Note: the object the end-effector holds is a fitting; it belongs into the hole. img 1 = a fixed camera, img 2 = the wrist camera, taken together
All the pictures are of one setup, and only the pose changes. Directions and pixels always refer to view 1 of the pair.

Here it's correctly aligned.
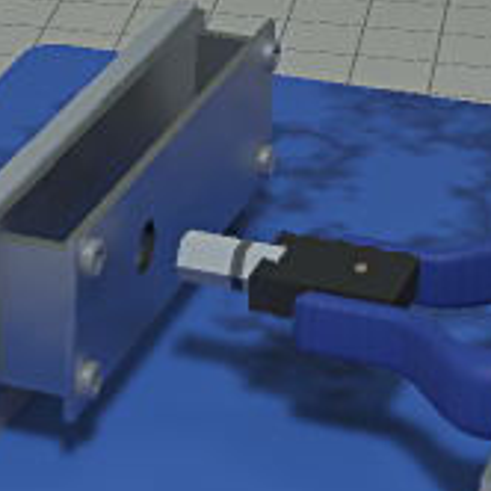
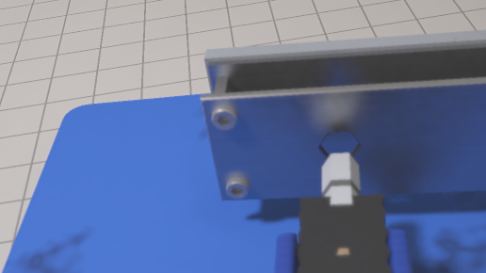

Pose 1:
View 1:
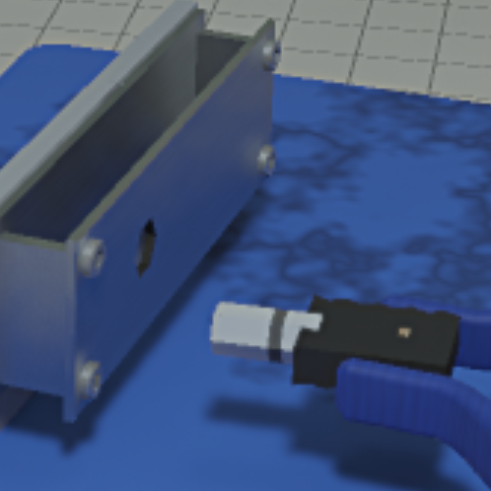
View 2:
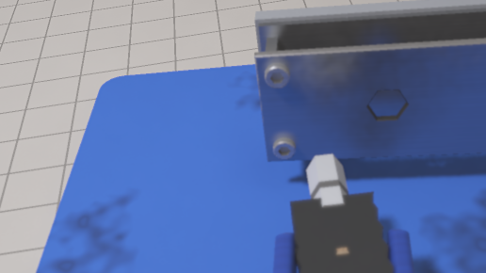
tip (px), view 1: (215, 328)
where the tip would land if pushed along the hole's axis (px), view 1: (111, 307)
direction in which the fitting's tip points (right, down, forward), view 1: [-0.98, -0.08, 0.19]

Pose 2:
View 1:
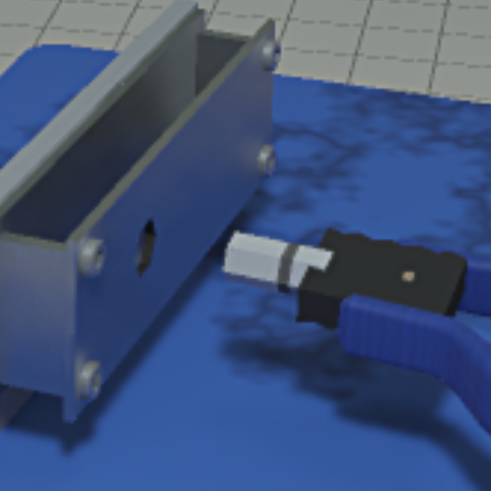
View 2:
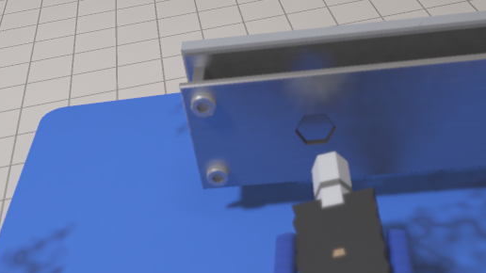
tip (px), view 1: (231, 256)
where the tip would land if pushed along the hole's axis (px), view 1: (150, 241)
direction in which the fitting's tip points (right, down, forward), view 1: [-0.95, -0.15, 0.27]

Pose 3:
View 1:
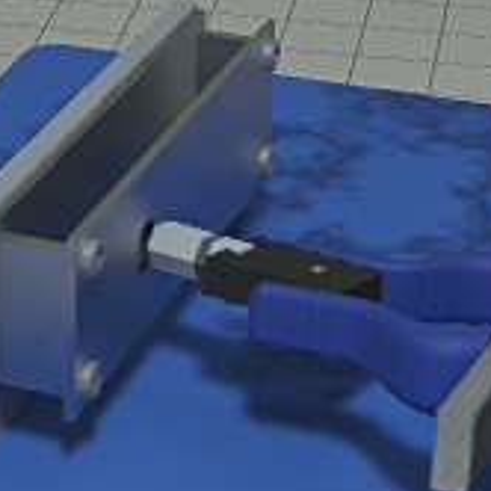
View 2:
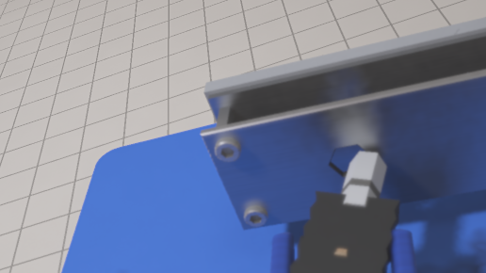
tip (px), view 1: (159, 243)
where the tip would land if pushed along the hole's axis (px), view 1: (154, 242)
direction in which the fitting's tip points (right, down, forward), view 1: [-0.85, -0.16, 0.50]

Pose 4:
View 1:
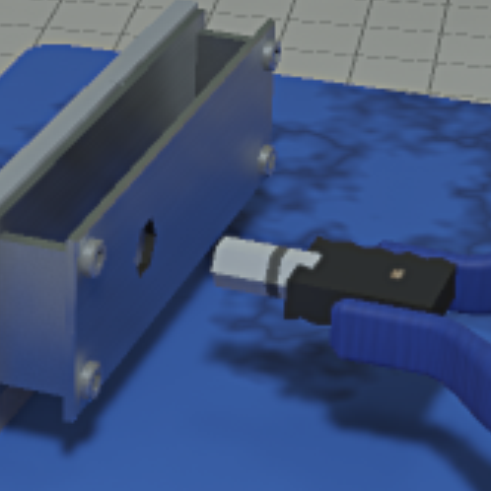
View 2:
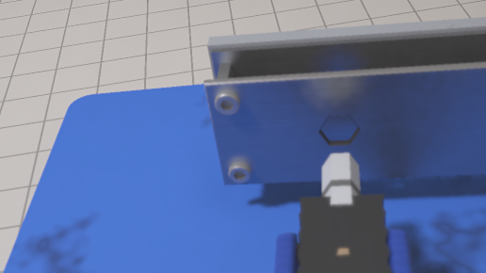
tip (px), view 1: (219, 261)
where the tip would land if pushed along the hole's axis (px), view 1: (145, 247)
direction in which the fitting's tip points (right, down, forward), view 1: [-0.95, -0.12, 0.30]

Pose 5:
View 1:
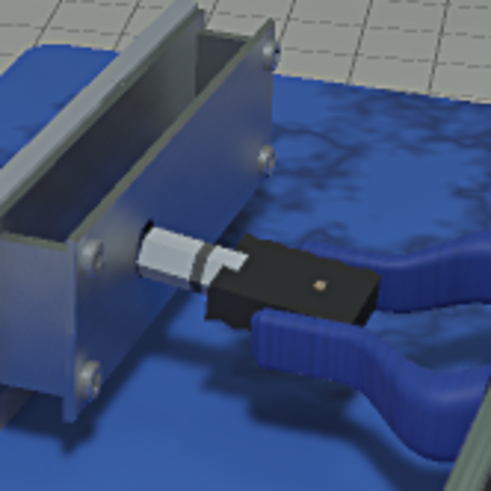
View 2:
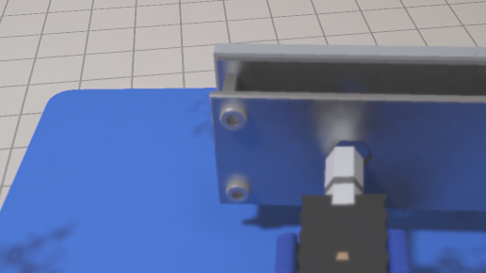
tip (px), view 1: (146, 251)
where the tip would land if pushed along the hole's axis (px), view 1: (142, 250)
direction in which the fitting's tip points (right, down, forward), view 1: [-0.93, -0.23, 0.29]
